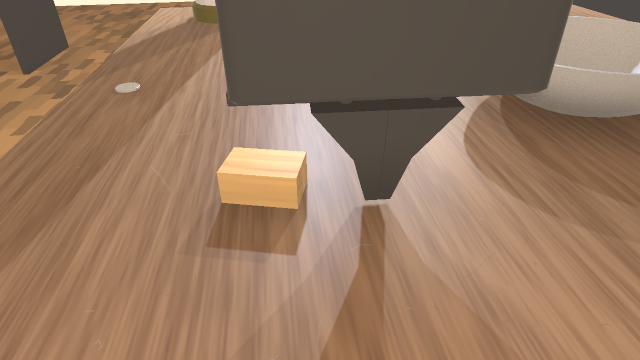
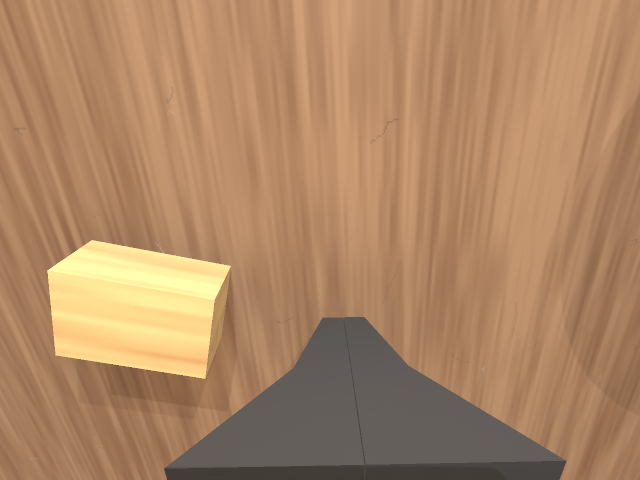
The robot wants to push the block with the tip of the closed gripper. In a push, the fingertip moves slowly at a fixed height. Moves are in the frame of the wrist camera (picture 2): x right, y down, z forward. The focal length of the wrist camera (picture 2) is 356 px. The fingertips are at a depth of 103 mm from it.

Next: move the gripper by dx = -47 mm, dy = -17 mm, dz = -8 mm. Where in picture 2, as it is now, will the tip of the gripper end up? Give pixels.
(170, 278)

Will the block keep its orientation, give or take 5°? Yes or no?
No

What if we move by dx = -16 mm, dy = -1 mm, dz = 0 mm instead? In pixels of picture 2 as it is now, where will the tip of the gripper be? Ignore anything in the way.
(286, 331)

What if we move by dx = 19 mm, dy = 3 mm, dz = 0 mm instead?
(408, 345)
